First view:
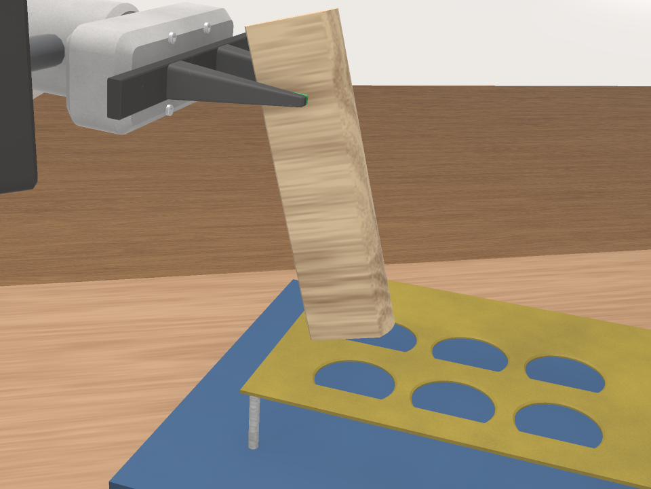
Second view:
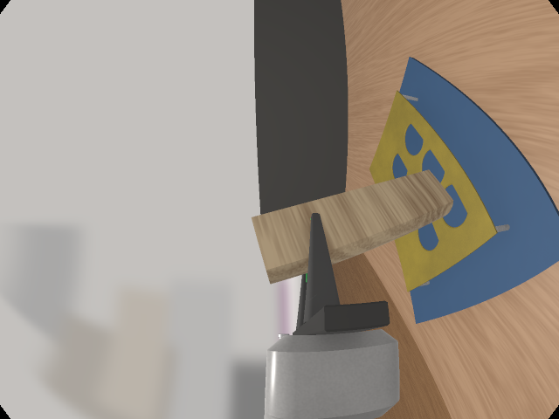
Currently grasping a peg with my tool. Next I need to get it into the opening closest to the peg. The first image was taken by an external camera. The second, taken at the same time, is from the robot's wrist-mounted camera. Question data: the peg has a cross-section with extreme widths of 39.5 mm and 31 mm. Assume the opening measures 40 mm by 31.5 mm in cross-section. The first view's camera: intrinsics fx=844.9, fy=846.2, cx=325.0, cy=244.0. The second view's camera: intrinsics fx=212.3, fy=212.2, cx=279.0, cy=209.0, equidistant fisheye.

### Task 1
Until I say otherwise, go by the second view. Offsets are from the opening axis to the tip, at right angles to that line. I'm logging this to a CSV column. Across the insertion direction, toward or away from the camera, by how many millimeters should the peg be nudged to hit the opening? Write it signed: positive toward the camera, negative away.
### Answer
-13
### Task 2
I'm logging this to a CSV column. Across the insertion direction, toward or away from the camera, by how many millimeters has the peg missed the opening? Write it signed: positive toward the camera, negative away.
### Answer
13
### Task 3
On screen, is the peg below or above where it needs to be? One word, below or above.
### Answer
above
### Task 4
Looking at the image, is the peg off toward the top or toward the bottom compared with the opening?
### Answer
It's off toward the top of the image.
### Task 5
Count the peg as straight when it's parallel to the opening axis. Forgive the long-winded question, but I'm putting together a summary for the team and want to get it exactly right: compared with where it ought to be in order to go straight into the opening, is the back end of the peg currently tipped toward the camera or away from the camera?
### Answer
Toward
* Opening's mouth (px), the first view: (354, 379)
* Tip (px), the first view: (352, 328)
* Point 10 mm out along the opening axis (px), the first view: (356, 361)
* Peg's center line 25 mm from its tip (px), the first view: (342, 277)
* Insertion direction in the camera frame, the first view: [-0.06, 0.92, 0.38]
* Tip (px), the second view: (434, 193)
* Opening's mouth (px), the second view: (452, 205)
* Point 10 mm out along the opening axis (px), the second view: (445, 206)
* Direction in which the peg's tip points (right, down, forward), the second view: [0.96, -0.26, 0.14]
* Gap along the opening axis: 36 mm
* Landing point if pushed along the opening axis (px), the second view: (461, 194)
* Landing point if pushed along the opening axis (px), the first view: (346, 396)
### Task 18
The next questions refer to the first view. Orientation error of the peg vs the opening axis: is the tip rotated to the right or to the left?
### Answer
Right
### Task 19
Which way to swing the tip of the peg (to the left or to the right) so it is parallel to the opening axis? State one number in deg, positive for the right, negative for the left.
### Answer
-15
